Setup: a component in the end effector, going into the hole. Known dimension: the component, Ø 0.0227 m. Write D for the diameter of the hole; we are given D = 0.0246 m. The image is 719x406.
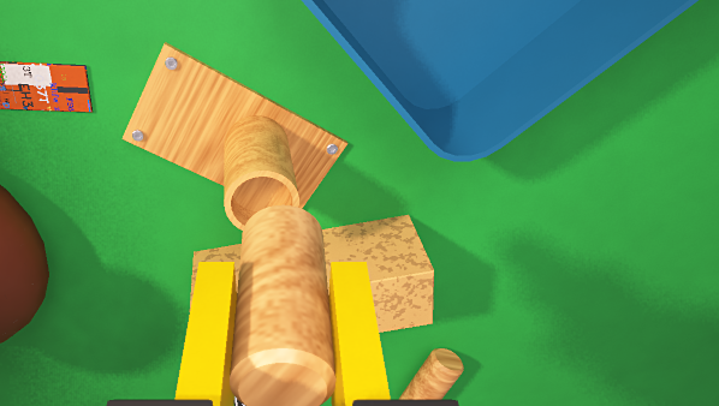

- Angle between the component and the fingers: 0°
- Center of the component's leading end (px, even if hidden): (282, 234)

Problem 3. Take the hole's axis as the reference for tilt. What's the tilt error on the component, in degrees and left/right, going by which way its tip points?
5° right

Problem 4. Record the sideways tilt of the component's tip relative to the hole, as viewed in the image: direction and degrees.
Right, 5°
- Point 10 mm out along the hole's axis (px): (263, 218)
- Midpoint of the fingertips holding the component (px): (282, 298)

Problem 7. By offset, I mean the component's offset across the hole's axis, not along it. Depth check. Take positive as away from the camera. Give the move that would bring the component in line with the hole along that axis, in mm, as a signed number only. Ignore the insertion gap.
+27.1

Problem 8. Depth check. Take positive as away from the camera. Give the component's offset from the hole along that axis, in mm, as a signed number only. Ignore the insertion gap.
-27.1
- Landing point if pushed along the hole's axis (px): (269, 139)
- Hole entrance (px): (262, 204)

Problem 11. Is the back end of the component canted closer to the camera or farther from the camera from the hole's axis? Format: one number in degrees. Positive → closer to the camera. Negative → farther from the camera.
-1
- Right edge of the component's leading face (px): (315, 232)

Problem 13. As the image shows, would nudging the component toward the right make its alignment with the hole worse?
Yes

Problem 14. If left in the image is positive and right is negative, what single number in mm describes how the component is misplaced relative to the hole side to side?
-5.6 mm

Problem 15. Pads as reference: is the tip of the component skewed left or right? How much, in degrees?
0°
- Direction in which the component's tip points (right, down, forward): [0.00, -0.66, 0.75]
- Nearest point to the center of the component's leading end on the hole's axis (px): (271, 306)
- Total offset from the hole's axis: 27.6 mm
